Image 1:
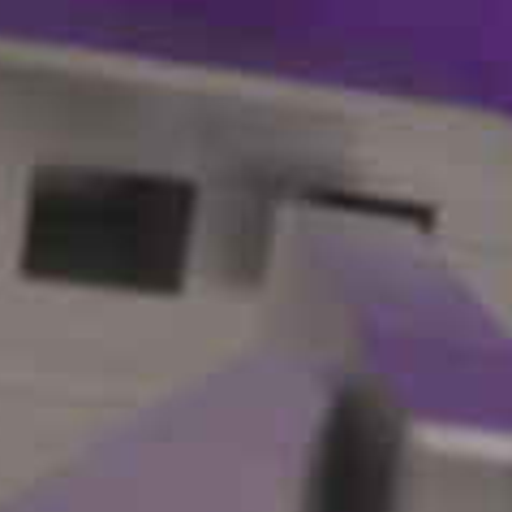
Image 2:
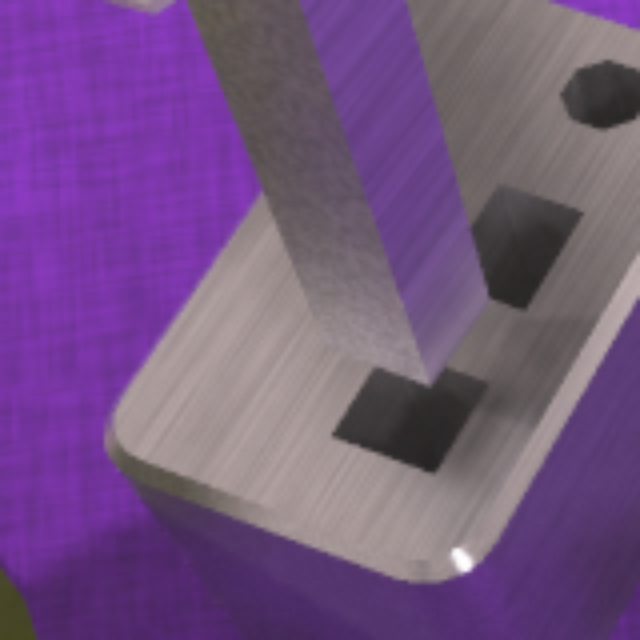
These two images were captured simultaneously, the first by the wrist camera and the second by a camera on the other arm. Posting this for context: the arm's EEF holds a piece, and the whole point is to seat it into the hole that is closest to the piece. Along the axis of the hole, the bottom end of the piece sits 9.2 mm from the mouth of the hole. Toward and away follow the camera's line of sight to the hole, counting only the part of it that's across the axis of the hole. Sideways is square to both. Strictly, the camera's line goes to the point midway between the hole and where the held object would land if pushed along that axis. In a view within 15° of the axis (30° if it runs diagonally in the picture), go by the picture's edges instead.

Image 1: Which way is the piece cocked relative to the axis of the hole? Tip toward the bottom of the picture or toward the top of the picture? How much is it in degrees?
Down, 1°
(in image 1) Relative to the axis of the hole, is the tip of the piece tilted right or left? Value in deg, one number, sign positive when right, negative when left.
4
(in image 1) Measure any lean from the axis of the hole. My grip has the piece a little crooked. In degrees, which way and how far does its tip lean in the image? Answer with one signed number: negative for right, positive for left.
-4°
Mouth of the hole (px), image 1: (362, 261)
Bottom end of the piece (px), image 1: (336, 279)
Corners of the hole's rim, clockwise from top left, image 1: (307, 186), (437, 204), (415, 334), (286, 319)
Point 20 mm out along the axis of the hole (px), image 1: (415, 316)
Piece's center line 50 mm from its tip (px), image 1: (438, 446)
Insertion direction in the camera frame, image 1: [-0.35, -0.30, 0.89]
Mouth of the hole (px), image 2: (410, 409)
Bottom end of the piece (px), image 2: (408, 323)
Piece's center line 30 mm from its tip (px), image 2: (332, 99)
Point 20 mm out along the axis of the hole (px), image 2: (356, 291)
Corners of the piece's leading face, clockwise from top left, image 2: (387, 263), (490, 301), (430, 386), (325, 346)
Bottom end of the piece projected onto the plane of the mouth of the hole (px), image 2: (431, 376)
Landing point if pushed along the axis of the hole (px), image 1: (314, 255)
